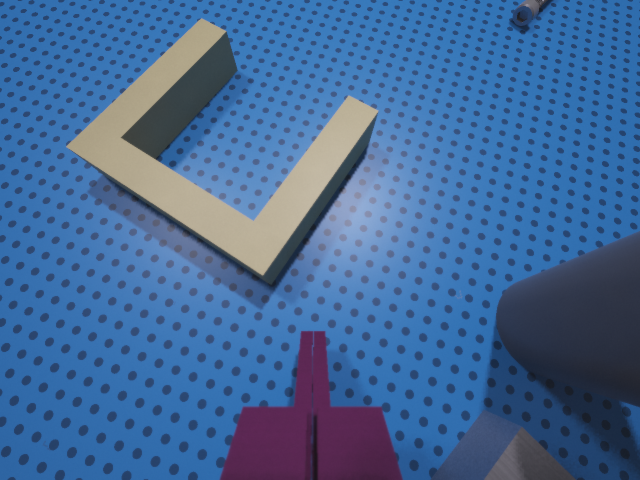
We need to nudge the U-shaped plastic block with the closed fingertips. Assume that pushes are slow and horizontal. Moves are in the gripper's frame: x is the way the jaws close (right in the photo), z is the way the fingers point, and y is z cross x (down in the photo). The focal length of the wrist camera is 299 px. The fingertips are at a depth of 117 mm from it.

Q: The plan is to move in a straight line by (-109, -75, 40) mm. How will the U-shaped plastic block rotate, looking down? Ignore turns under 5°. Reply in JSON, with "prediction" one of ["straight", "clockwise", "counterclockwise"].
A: {"prediction": "straight"}
